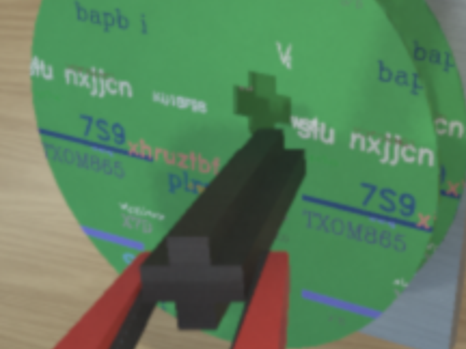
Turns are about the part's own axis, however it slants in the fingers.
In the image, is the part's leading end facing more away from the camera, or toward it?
Away
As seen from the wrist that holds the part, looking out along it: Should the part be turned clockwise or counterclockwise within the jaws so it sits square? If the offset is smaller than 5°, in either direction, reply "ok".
ok
